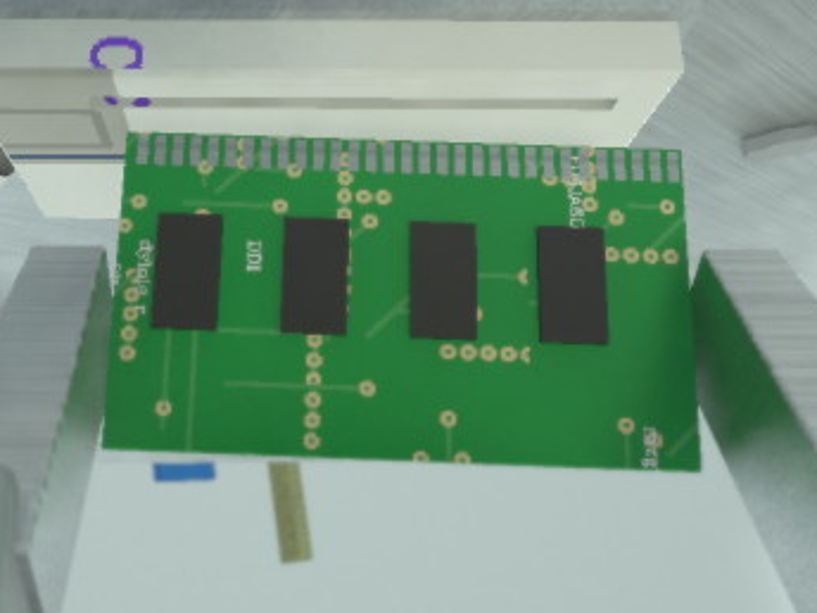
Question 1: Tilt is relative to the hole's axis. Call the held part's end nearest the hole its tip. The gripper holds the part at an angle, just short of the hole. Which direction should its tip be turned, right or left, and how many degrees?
Left, 2 degrees

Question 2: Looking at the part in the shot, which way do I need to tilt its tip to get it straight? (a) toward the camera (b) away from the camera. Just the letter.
b

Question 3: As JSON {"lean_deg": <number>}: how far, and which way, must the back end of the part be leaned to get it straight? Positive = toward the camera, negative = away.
{"lean_deg": 4}

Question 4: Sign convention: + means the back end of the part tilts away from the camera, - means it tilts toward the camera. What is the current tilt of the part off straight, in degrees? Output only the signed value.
+4

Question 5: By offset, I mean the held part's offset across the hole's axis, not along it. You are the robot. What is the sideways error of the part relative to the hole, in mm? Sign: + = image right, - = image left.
+5.9 mm

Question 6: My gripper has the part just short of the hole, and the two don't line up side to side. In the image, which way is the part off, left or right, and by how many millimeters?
Right, 5.9 mm

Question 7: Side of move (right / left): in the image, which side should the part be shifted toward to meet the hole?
Left

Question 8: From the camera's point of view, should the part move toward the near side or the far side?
Toward the far side.
